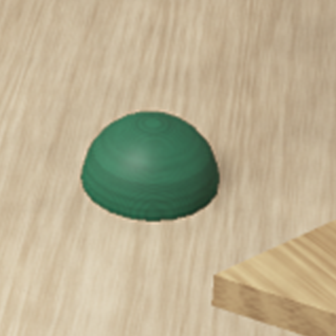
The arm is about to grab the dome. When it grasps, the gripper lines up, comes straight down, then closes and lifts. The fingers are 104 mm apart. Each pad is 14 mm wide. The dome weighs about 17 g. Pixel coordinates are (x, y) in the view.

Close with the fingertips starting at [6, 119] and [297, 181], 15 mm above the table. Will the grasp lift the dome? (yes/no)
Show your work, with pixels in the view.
Way in: clear.
The fingers overlap it by 9 mm from their tips.
They meet a corner or a slope.
That's too steep for friction to hold.
Answer: no
